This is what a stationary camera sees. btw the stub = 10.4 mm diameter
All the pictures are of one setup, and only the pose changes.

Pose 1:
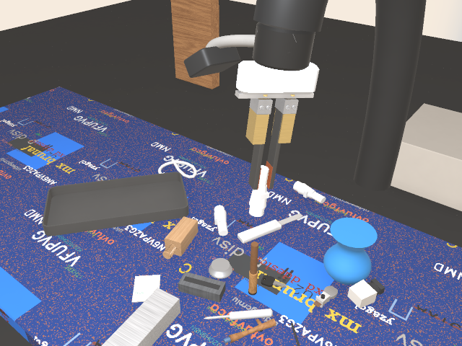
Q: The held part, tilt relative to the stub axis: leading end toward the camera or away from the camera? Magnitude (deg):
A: toward, 6°
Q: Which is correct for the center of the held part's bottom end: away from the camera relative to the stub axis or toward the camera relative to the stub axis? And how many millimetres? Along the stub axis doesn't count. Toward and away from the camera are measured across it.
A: toward, 5.0 mm
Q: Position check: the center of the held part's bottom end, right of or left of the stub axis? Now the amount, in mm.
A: right, 0.2 mm
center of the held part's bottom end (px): (256, 212)
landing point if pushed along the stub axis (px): (254, 246)

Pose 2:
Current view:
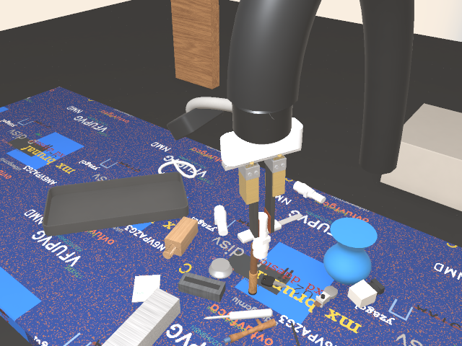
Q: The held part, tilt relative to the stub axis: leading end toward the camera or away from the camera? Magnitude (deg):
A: 0°
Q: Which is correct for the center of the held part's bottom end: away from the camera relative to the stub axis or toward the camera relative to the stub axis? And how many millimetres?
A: toward, 20.3 mm
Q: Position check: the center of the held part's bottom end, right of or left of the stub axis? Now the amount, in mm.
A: right, 8.2 mm
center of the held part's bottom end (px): (260, 254)
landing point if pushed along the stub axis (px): (260, 254)

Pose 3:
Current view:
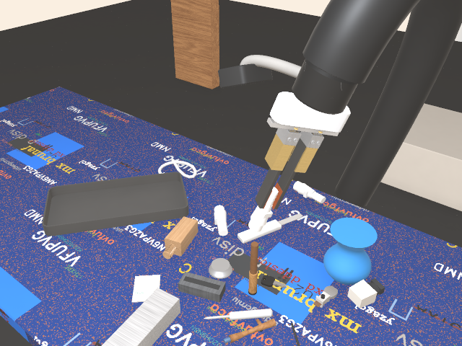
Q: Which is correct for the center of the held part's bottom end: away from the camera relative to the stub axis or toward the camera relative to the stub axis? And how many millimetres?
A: away, 1.6 mm
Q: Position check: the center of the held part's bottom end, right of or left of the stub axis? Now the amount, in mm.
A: left, 0.8 mm
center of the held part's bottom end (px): (254, 227)
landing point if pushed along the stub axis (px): (254, 243)

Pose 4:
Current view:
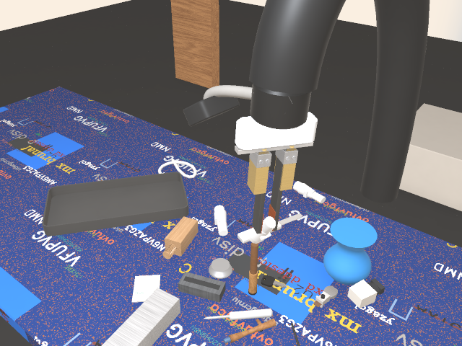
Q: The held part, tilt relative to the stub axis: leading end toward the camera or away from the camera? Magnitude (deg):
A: away, 31°
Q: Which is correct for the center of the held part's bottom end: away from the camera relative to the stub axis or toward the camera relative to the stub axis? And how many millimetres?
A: toward, 0.3 mm
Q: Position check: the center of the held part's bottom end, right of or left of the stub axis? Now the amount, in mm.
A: right, 0.1 mm
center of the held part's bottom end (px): (255, 236)
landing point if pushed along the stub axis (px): (254, 244)

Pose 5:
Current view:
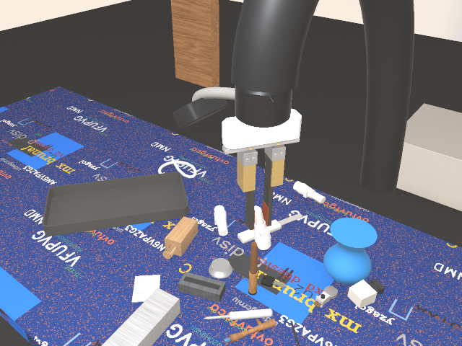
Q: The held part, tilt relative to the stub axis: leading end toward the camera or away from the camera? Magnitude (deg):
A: away, 5°
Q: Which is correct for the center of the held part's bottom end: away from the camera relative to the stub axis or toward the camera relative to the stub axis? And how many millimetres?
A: toward, 2.8 mm
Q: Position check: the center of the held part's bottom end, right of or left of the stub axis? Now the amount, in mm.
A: right, 13.2 mm
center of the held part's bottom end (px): (264, 244)
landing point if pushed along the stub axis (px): (264, 246)

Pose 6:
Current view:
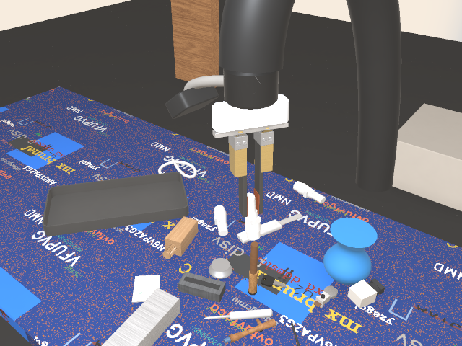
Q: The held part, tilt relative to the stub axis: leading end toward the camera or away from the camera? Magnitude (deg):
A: toward, 2°
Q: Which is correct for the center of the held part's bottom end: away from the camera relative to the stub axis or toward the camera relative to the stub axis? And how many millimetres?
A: away, 4.0 mm
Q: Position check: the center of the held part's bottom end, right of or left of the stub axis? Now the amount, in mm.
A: left, 2.1 mm
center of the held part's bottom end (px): (253, 236)
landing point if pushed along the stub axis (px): (253, 242)

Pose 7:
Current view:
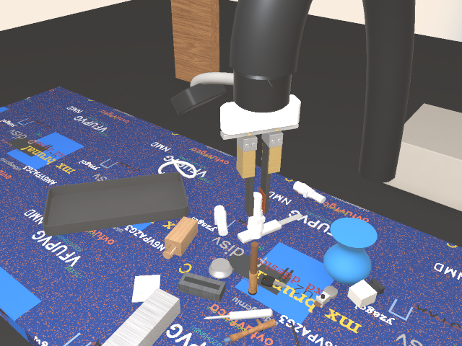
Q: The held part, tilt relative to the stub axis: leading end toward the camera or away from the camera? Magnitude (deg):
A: 0°
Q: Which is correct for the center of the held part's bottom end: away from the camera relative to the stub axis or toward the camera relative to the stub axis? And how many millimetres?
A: 0.0 mm
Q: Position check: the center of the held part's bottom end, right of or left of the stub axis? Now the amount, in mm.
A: 0.0 mm
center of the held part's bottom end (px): (255, 234)
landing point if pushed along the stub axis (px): (254, 244)

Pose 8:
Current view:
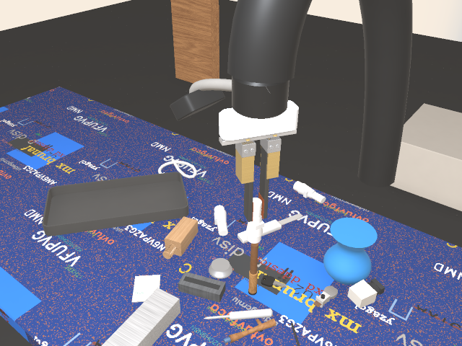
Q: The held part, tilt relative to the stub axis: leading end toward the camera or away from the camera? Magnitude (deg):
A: away, 2°
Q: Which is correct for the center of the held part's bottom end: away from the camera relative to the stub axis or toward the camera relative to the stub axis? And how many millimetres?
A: toward, 0.1 mm
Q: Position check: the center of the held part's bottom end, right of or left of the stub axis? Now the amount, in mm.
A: left, 1.5 mm
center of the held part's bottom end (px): (253, 238)
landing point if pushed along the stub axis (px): (253, 244)
